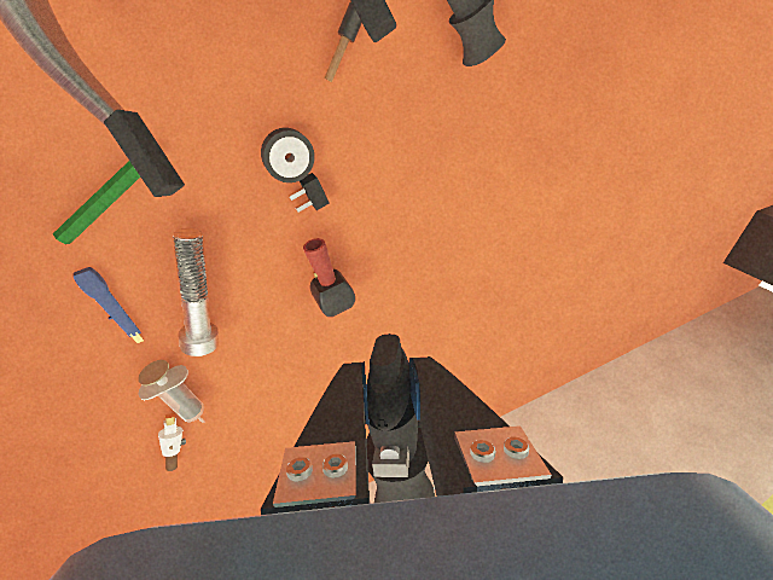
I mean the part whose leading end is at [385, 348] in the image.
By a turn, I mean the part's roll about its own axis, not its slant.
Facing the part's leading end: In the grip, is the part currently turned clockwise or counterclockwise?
Clockwise
